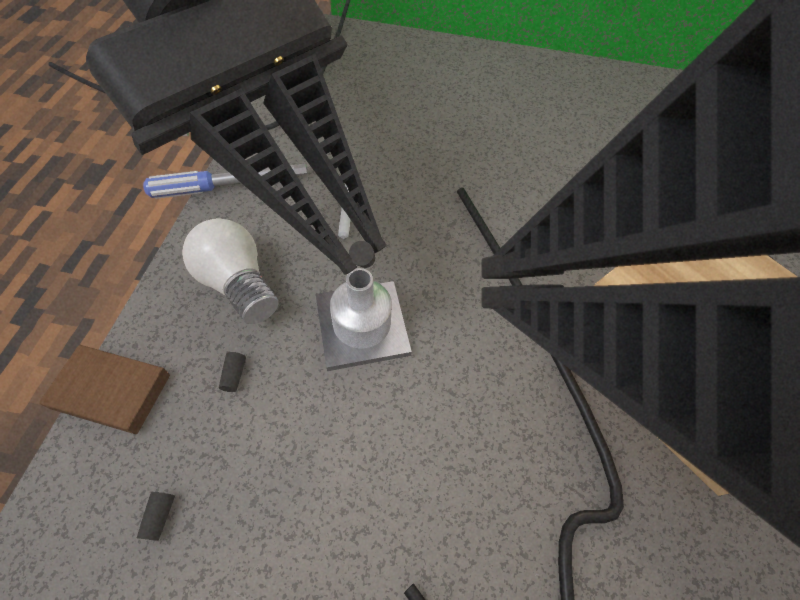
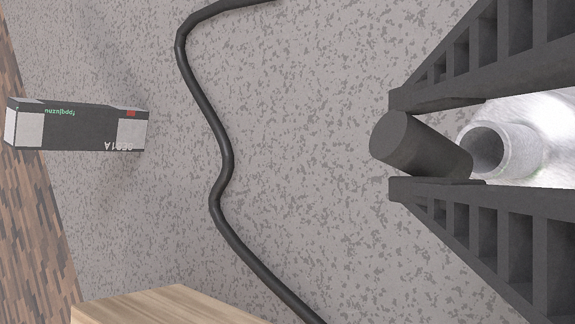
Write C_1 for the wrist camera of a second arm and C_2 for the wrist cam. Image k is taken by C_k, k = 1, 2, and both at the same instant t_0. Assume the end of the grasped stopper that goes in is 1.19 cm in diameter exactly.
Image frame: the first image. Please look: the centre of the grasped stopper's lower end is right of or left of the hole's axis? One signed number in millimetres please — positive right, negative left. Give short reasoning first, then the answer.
Leading end at (365, 258), hole at (359, 279)
Gap along the axis ≈ 15.0 mm
Pushed straight in, it lands at (366, 273)
Its miss has a component of 6.5 px right
Scale that way ≈ 1.74 px/mm
Offset = 6.5 / 1.74 = 3.7 mm
Answer: 3.7
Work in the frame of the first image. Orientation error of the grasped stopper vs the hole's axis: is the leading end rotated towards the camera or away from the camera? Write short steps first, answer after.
Leading end at (365, 258)
20 mm back along its center line: (361, 253)
If it were straight, that would be at (364, 235)
The difference has a component of 15.1 px towards the camera
At about 1.57 px/mm, that's 15.1 / 1.57 = 9.6 mm
Its back end leans asin(9.6 / 20) = 29° that way, so its leading end points away from the camera
Answer: away
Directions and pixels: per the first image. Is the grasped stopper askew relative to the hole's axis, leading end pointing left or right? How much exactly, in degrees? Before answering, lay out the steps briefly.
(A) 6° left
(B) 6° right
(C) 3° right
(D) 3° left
Leading end at (365, 258)
20 mm back along its center line: (361, 253)
If it were straight, that would be at (364, 235)
The difference has a component of 4.1 px left
At about 1.97 px/mm, that's 4.1 / 1.97 = 2.1 mm
Its back end leans asin(2.1 / 20) = 6° that way, so its leading end points right
Answer: B
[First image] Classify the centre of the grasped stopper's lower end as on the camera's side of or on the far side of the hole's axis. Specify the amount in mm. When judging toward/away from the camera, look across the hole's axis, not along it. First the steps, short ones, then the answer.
The first image: leading end at (365, 258), hole at (359, 279)
The second image: leading end at (455, 170), hole at (480, 150)
Let g be the gap along the axis, d the offset away from the first image's camera, and s the offset to the right in the first image
s ≈ 3.7 mm
In the first image it looks 11.3 mm out along the axis: 0.55 g + 0.84 d - 0.01 s = 11.3
In the second image it looks 5.5 mm out along the axis: 0.41 g - 0.73 d + 0.54 s = 5.5
Solving: g = 15.0 mm, d = 3.6 mm
Answer: far side, 3.6 mm
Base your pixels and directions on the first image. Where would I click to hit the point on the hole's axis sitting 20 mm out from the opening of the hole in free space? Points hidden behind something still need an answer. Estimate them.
(358, 258)
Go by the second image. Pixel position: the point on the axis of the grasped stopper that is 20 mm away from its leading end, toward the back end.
(394, 137)
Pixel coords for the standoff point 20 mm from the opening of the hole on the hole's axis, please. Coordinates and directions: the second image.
(443, 148)
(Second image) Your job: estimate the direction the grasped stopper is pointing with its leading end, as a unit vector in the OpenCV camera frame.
[0.83, 0.39, 0.41]
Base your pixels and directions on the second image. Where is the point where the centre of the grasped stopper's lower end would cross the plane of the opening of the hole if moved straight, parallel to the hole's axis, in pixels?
(482, 170)
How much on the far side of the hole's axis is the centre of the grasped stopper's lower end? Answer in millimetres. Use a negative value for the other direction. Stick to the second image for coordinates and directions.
-0.5
